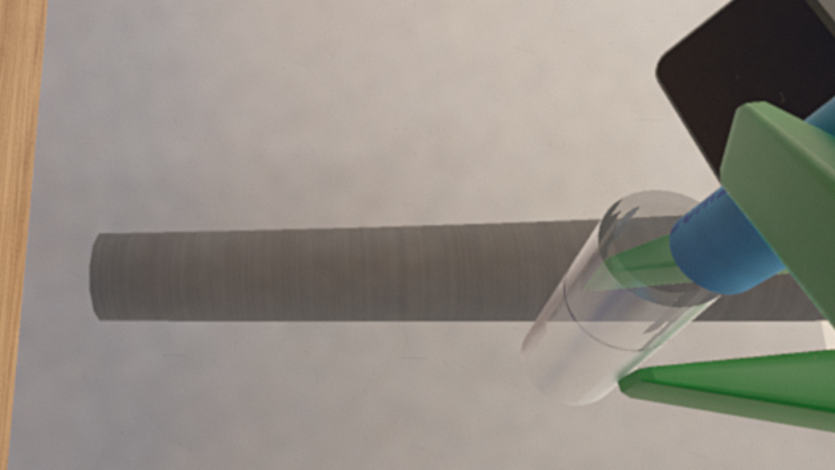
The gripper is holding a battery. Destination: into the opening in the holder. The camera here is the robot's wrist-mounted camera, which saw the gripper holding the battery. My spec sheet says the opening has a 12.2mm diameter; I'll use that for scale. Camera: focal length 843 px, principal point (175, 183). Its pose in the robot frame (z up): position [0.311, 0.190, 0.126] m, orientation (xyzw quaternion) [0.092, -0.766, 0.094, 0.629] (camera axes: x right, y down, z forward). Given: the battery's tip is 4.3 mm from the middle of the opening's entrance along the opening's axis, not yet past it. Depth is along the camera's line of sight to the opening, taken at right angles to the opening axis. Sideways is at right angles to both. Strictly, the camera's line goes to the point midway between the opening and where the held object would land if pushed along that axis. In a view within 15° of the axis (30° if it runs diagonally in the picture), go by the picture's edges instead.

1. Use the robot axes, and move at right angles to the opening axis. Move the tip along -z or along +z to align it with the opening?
-z
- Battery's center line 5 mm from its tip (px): (738, 236)
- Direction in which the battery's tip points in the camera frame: [0.00, 0.46, 0.89]
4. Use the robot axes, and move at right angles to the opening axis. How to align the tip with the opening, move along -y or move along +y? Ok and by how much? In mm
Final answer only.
3 mm -y
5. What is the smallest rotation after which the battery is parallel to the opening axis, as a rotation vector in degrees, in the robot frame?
[2, 10, 0]
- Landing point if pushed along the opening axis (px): (699, 266)
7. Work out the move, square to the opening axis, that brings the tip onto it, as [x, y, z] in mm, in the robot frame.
[-0.5, -2.6, -3.2]
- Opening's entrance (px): (666, 246)
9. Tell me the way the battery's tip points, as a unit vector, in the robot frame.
[-0.96, 0.21, -0.19]
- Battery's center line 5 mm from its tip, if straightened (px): (730, 235)
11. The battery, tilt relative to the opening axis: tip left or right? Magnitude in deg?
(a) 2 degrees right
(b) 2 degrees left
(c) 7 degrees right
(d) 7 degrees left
d
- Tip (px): (713, 253)
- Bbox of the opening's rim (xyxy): [613, 202, 721, 292]
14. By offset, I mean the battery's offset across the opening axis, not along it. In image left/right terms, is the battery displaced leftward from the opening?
No
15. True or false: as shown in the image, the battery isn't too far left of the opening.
True
